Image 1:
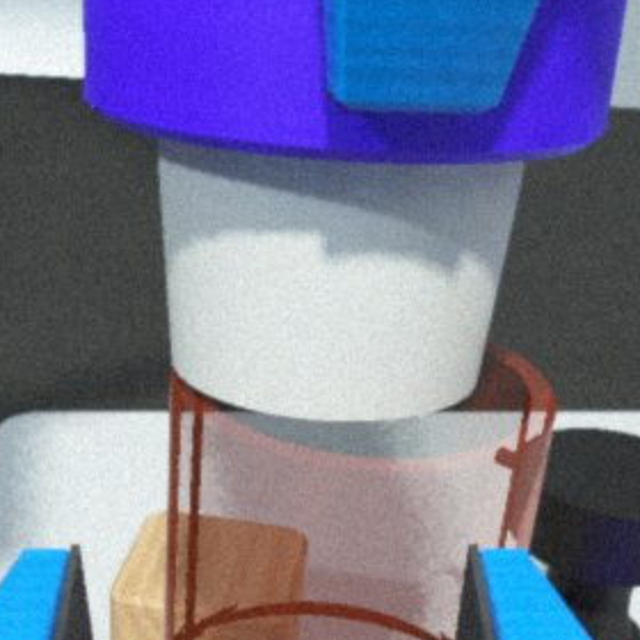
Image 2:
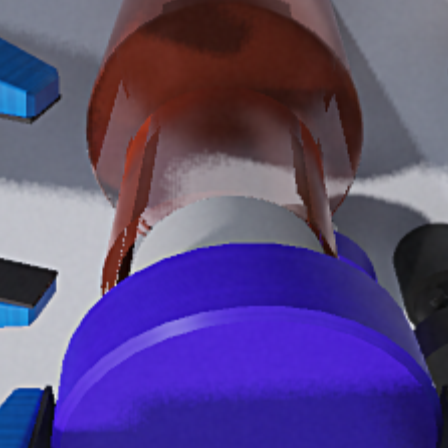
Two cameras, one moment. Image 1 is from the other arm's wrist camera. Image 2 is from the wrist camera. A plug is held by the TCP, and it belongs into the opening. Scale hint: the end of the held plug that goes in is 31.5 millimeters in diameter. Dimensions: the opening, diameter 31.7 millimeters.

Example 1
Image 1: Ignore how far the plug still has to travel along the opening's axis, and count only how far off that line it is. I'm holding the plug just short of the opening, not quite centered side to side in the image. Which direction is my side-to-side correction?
Rightward.

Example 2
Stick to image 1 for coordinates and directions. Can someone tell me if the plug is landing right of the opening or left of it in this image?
It's landing left of it.

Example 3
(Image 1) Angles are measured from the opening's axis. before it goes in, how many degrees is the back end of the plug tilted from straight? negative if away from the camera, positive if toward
-3.8°

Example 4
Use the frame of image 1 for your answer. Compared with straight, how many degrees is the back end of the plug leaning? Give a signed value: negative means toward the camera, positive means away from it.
+3.8°
